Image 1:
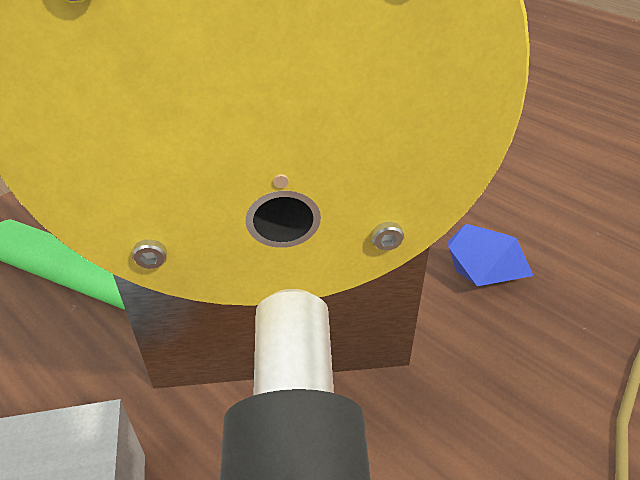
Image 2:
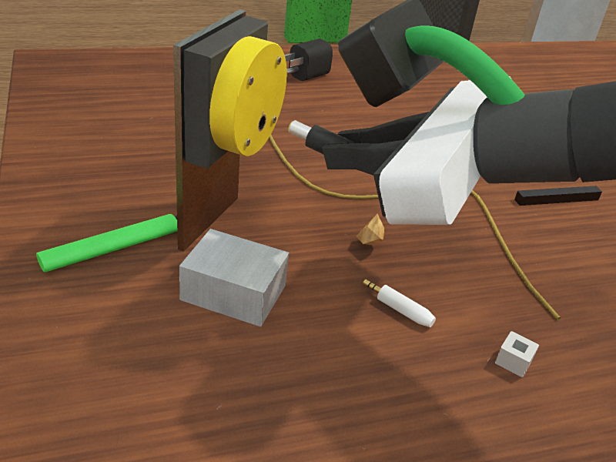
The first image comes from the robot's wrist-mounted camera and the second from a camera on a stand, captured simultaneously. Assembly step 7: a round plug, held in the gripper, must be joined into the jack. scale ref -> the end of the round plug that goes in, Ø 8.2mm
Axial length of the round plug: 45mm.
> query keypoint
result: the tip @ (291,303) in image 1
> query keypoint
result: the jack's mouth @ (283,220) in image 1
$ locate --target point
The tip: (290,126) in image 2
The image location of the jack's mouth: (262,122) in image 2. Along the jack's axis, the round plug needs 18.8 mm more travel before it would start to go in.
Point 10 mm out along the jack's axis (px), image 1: (287,270)
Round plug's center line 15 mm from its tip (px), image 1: (294,430)
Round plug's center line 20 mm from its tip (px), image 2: (320,139)
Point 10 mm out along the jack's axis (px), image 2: (276,127)
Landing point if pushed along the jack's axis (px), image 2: (262,117)
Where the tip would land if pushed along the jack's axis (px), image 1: (282,200)
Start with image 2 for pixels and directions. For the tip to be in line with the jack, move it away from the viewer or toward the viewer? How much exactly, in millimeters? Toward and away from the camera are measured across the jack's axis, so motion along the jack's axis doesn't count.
Away, 1.8 mm
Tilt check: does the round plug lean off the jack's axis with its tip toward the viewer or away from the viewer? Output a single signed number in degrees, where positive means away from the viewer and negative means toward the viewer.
-1
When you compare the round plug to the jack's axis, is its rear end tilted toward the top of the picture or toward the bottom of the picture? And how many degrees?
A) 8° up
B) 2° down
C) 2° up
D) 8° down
D
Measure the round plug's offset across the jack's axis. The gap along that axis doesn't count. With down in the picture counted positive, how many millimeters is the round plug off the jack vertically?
-3.1 mm
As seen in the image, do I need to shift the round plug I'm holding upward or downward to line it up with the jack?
downward
